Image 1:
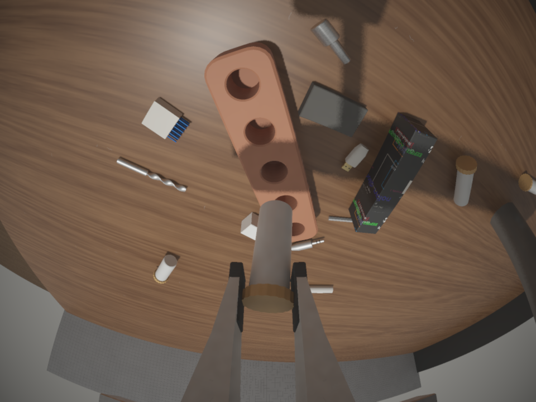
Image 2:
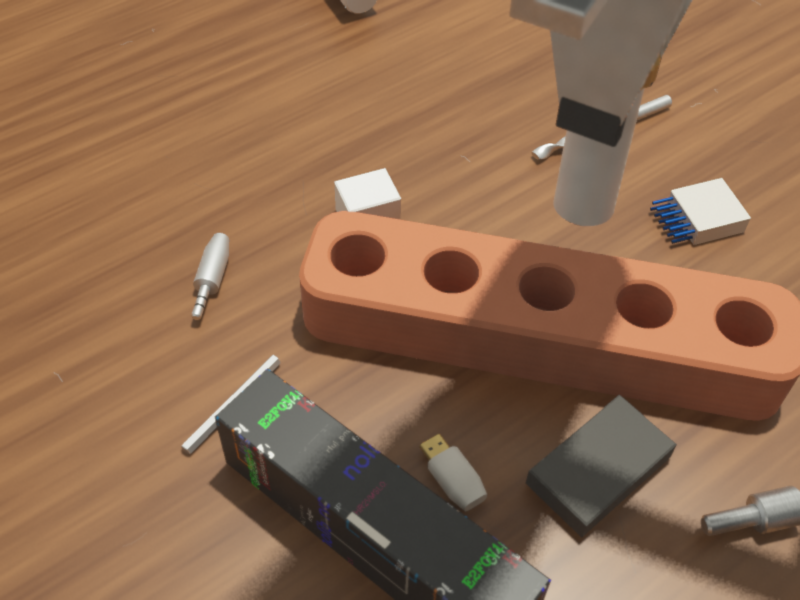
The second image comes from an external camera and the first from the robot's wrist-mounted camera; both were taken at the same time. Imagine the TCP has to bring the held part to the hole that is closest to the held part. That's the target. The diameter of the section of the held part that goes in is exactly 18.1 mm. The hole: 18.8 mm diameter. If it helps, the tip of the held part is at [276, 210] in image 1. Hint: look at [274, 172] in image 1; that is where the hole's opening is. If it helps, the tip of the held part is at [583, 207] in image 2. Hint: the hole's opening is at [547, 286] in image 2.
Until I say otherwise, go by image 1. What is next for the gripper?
Swing the held part's back end 5 degrees to the right and 2 degrees toward the viewer, pivoting on its tip. Move the held part 0.5 cm away from the viewer. Then guide it straight in.
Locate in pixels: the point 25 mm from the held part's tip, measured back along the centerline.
[272, 248]
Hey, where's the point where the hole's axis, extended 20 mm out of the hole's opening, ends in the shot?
[275, 191]
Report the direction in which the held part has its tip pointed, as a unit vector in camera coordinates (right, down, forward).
[0.09, -0.71, 0.70]
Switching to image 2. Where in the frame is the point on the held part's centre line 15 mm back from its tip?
[591, 168]
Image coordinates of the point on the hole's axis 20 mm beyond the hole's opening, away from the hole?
[556, 247]
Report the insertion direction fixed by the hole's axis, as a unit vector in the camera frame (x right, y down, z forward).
[-0.02, 0.60, 0.80]
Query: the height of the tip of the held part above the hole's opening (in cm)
4.2
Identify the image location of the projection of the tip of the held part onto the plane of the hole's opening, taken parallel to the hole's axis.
[562, 293]
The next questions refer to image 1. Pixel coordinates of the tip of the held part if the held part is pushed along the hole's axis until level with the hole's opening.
[274, 166]
